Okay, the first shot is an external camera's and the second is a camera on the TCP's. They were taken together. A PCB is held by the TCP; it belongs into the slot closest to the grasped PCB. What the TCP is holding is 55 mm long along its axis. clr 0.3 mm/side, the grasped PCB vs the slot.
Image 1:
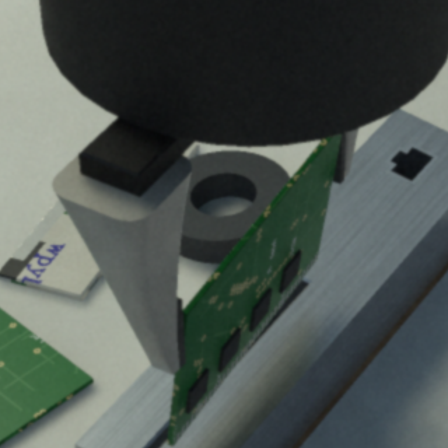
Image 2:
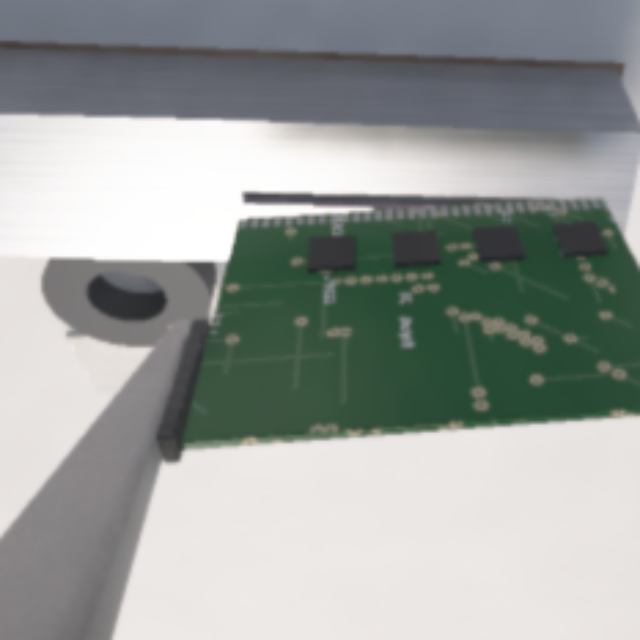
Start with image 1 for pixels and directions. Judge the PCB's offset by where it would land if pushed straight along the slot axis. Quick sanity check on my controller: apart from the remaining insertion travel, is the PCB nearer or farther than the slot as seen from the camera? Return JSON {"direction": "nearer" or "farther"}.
{"direction": "nearer"}

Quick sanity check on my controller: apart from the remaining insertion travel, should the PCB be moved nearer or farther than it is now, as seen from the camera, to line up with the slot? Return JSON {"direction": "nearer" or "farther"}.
{"direction": "farther"}

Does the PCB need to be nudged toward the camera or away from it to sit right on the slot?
Away from it

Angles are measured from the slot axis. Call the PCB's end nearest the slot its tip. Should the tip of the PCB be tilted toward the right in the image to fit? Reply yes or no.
yes

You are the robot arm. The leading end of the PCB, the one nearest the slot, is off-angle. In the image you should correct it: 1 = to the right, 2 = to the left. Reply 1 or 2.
1

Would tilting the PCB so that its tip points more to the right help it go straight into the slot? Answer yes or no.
yes

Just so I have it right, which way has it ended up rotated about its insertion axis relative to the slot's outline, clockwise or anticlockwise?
Anticlockwise

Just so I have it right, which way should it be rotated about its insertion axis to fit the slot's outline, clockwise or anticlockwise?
Clockwise

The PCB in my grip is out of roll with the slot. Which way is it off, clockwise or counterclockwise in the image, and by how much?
Counterclockwise, by 3°.

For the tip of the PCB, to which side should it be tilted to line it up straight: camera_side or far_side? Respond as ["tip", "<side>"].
["tip", "camera_side"]

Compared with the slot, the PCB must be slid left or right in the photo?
Left

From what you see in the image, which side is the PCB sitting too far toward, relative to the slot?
The right
